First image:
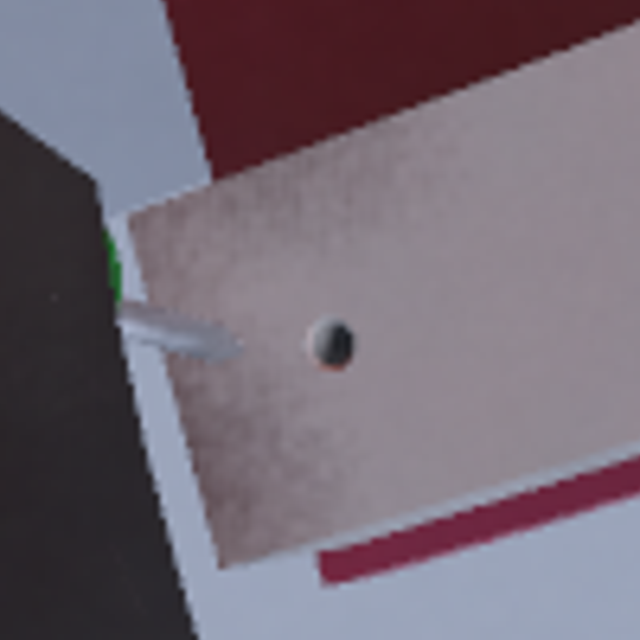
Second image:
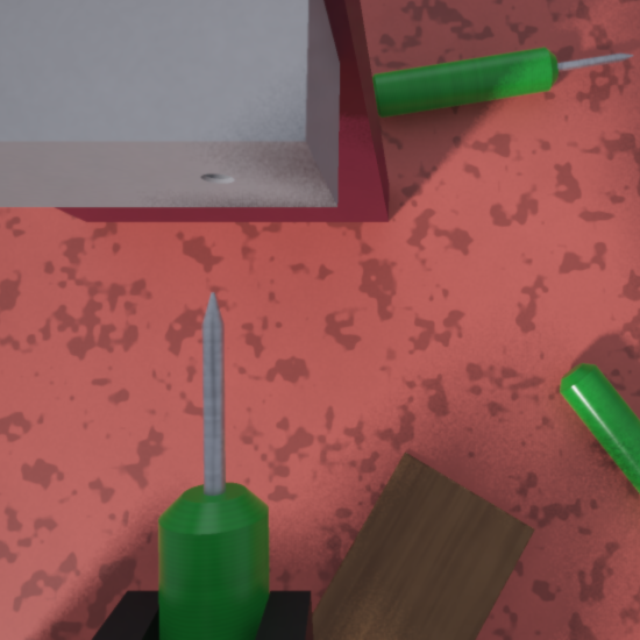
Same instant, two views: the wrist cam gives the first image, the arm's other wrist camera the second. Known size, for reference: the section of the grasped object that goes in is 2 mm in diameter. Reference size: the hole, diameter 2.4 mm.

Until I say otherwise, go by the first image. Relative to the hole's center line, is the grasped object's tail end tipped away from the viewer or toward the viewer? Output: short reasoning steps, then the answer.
If it were straight, the grasped object would be seen about 26° from end-on
It's seen about 29° from end-on
Its tail end leans 29 - 26 = 3° away from the viewer, so its leading end points toward the viewer
=> away
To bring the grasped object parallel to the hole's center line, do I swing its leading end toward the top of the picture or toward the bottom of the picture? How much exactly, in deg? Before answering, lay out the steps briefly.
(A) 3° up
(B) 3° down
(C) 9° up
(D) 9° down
Leading end at (243, 350)
10 mm back along its center line: (145, 323)
If it were straight, that would be at (152, 354)
The difference has a component of 30.5 px toward the top of the picture
At about 20.64 px/mm, that's 30.5 / 20.64 = 1.5 mm
Its tail end leans asin(1.5 / 10) = 9° that way, so its leading end points toward the bottom of the picture
=> C
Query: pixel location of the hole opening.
(330, 344)
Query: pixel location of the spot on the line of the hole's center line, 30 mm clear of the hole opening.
(58, 355)
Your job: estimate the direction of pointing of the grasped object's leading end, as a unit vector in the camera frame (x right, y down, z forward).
[0.59, 0.27, 0.76]
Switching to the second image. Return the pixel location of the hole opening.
(217, 178)
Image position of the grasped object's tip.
(213, 292)
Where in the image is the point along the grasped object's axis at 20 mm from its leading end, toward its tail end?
(214, 507)
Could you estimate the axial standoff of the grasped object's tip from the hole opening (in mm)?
10.8
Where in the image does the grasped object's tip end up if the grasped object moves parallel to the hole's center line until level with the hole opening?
(217, 178)
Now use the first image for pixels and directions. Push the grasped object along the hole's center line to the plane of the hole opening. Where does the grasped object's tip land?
(330, 346)
